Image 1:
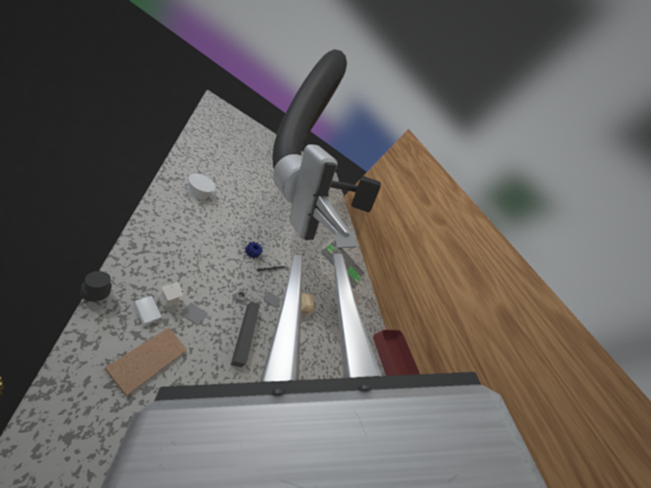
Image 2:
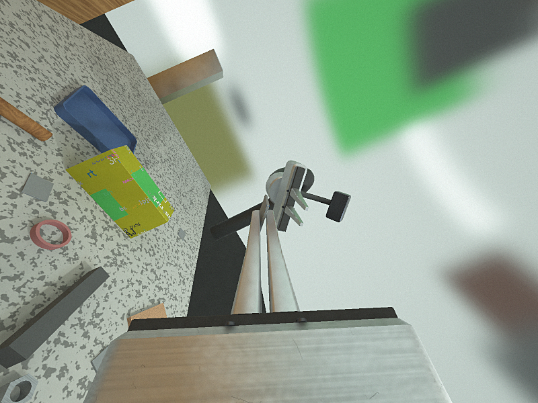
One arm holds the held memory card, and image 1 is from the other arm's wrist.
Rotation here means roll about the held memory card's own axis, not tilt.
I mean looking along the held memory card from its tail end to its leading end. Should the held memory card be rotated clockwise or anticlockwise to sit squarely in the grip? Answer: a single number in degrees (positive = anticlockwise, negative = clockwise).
+18.8
